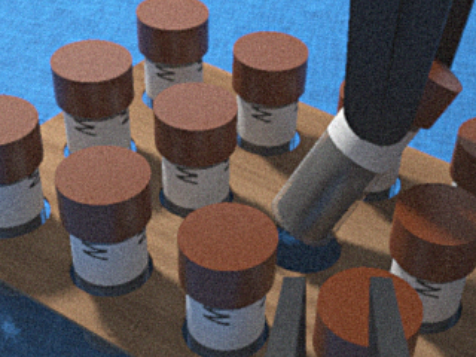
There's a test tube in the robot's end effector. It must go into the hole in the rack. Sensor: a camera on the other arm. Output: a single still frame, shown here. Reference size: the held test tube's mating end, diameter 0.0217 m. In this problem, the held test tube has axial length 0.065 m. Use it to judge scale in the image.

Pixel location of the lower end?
(298, 223)
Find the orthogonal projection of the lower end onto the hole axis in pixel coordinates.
(305, 224)
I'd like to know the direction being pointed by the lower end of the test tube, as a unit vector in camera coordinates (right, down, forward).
[-0.56, 0.72, 0.41]
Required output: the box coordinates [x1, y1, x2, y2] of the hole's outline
[264, 219, 341, 273]
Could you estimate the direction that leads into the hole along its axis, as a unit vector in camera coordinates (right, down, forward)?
[-0.08, 0.76, 0.64]
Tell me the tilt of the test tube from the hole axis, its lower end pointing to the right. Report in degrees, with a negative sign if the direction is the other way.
-28.9
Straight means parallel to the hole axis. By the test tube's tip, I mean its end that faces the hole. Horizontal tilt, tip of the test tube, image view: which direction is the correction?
Right
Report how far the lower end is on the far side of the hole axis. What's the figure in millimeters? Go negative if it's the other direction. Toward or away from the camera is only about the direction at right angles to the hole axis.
0.3
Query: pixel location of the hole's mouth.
(303, 245)
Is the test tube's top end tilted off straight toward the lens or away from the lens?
Away from the lens, 11.3 degrees.
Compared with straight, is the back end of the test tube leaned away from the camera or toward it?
Away from the camera
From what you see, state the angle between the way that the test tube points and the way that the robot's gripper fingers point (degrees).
29.6
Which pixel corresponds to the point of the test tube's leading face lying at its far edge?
(298, 206)
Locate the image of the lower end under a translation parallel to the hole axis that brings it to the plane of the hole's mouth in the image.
(296, 244)
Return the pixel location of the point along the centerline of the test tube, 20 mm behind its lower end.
(335, 176)
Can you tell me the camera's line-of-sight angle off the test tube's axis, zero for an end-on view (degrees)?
63.5
